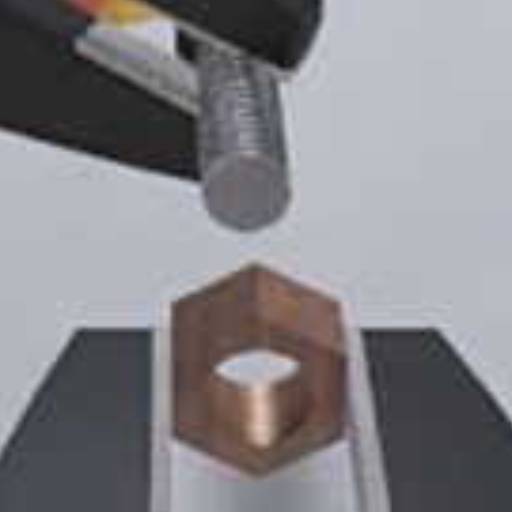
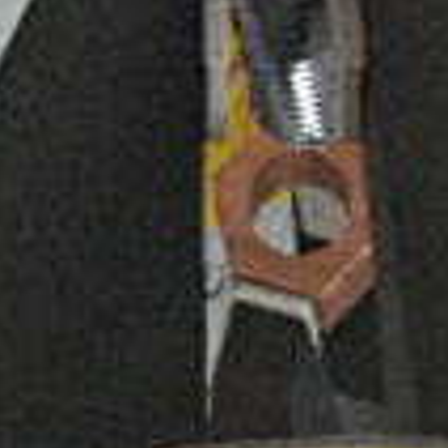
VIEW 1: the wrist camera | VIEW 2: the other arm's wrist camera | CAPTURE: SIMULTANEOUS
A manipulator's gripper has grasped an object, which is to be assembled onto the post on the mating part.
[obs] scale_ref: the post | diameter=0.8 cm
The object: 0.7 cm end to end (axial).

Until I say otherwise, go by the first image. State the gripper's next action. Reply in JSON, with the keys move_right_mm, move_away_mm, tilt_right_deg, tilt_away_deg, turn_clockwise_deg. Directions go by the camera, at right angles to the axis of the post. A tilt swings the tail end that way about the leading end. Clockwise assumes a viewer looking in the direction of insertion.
{"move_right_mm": 0.1, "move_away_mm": -2.0, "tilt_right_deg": 0, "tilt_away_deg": -3, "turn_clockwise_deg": 0}
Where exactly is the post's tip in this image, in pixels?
(246, 195)
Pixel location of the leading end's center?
(255, 339)
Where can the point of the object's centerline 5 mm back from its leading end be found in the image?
(258, 382)
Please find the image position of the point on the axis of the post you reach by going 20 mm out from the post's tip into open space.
(256, 331)
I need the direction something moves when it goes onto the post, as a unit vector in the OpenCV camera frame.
[0.01, -0.30, 0.95]
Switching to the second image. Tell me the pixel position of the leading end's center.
(299, 201)
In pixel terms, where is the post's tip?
(303, 98)
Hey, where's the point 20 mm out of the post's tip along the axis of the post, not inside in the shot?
(325, 218)
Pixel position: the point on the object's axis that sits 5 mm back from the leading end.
(301, 227)
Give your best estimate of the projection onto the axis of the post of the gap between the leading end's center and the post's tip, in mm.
18.2
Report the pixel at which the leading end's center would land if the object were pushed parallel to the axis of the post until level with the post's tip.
(277, 90)
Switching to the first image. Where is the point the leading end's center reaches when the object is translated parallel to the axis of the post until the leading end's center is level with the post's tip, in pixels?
(246, 216)
